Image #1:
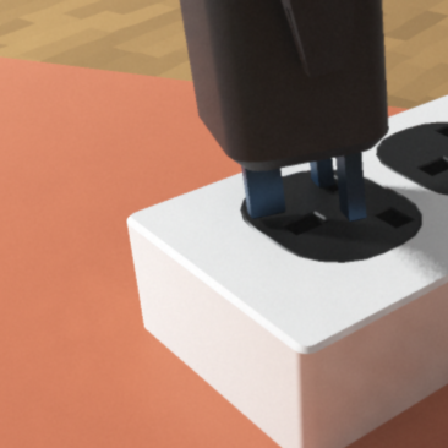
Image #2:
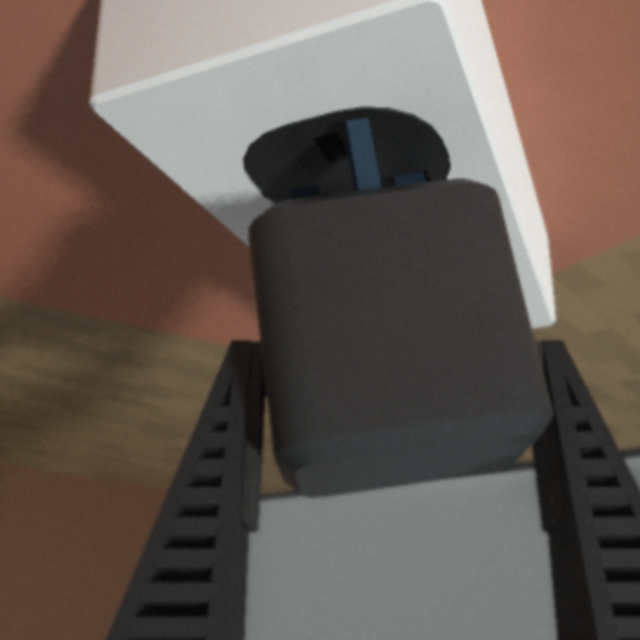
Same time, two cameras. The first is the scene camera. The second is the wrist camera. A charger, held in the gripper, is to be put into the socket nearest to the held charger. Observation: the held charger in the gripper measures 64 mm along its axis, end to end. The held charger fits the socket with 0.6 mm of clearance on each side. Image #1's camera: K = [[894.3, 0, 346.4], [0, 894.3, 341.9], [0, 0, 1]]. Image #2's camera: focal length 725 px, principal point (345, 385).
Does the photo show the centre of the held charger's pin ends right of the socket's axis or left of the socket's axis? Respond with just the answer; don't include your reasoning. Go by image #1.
left
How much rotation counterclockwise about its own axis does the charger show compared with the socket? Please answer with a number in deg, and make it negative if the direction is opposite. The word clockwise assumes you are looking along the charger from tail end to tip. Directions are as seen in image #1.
-21.9
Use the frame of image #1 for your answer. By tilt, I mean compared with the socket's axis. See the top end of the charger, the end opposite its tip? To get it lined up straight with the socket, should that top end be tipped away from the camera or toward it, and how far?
Toward the camera, 6.8 degrees.
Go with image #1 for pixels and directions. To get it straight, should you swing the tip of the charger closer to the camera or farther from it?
farther
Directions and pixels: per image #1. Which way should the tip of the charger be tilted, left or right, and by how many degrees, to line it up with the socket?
Left, 4.6 degrees
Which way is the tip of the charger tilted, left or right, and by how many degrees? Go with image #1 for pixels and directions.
Right, 4.6 degrees
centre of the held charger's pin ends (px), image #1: (298, 207)
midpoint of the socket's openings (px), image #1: (330, 212)
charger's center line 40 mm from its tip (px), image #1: (278, 27)
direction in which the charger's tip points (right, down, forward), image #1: [0.08, 0.85, 0.52]
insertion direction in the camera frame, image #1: [-0.01, 0.78, 0.62]
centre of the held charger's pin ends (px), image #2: (356, 156)
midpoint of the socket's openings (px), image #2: (347, 169)
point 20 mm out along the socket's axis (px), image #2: (348, 257)
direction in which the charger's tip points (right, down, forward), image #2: [-0.14, -0.94, 0.32]
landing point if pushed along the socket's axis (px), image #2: (356, 148)
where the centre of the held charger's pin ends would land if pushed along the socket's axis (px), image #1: (298, 213)
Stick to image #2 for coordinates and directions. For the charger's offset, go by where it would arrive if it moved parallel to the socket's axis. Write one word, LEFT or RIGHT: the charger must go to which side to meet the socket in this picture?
LEFT
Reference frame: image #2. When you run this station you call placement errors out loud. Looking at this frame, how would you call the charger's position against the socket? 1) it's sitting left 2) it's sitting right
2
